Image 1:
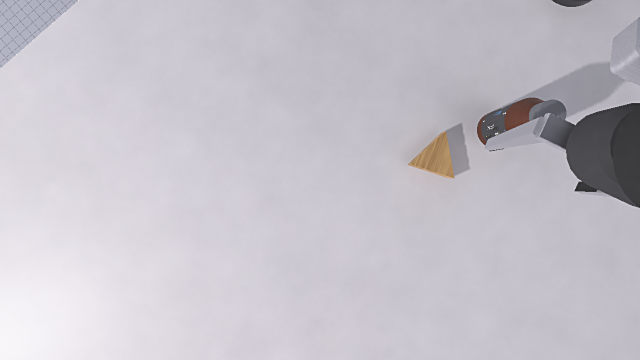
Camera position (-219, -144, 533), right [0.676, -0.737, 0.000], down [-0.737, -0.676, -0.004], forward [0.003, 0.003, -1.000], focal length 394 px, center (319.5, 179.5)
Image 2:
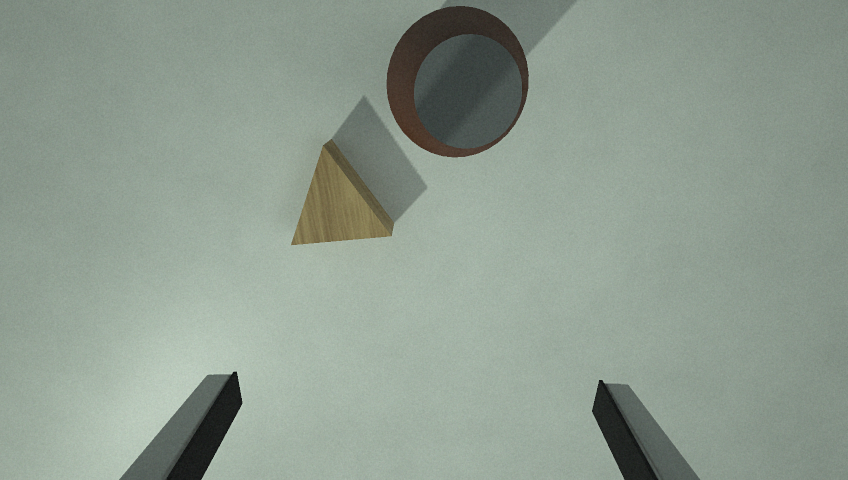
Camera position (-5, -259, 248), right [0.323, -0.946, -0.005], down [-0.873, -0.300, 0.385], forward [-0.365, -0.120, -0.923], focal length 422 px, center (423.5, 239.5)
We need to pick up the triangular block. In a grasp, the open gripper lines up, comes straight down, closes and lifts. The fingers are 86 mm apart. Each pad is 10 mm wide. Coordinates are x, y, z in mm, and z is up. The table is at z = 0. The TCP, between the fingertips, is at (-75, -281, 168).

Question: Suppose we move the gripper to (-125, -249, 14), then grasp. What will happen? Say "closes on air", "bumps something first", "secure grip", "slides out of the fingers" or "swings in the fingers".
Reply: closes on air

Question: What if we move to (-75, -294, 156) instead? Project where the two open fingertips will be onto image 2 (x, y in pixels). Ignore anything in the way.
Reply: (305, 369) and (622, 376)

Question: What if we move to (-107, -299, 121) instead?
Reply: (325, 375) and (552, 380)

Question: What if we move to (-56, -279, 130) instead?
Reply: (292, 252) and (571, 259)

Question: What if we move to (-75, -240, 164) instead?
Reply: (73, 331) and (434, 339)

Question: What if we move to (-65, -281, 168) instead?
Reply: (247, 354) and (615, 363)

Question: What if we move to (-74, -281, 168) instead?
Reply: (241, 383) and (597, 391)

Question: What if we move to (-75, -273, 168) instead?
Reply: (205, 378) and (563, 386)

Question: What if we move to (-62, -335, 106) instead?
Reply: (452, 283) and (678, 288)
